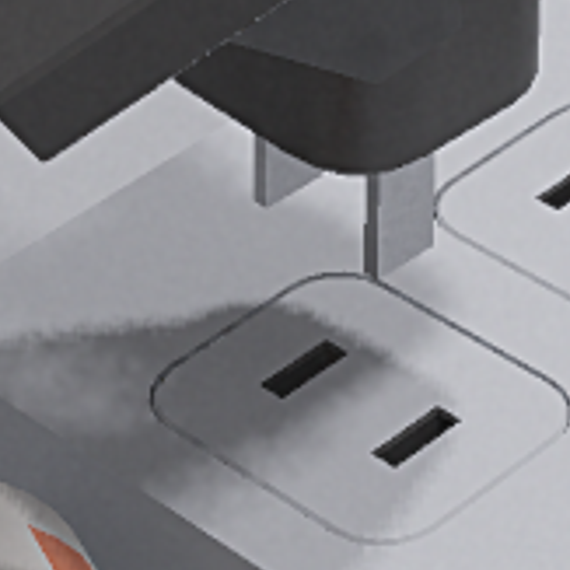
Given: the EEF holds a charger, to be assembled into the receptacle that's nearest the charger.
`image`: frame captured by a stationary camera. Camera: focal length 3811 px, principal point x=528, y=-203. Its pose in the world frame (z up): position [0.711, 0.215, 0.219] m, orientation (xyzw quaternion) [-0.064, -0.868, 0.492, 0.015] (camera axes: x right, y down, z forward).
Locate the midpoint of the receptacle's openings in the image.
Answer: x=359, y=402
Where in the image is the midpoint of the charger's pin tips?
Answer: x=342, y=226
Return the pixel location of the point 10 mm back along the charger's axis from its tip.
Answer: x=344, y=127
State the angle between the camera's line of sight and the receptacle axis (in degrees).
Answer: 50 deg
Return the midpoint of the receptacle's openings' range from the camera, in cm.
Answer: 30.8 cm
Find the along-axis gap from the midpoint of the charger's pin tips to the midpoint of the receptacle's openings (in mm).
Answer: 10.4 mm
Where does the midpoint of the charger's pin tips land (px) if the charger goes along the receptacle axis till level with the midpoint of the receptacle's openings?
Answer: x=350, y=328
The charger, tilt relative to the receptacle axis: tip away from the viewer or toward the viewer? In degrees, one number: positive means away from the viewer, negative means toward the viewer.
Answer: +1
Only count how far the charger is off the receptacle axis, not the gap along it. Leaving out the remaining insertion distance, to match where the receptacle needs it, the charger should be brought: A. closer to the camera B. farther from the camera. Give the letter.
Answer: A
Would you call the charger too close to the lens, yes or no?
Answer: No
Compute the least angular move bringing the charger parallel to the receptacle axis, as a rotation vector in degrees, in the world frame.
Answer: [1, 4, 0]
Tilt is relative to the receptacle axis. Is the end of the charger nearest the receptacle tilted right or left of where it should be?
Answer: left
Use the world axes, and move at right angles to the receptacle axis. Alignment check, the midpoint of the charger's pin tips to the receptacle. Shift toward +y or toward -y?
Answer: +y
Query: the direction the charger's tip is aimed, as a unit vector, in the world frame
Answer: [0.07, -0.02, -1.00]
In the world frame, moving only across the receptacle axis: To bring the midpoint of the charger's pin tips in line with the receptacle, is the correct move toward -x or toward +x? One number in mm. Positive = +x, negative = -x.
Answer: +0.1
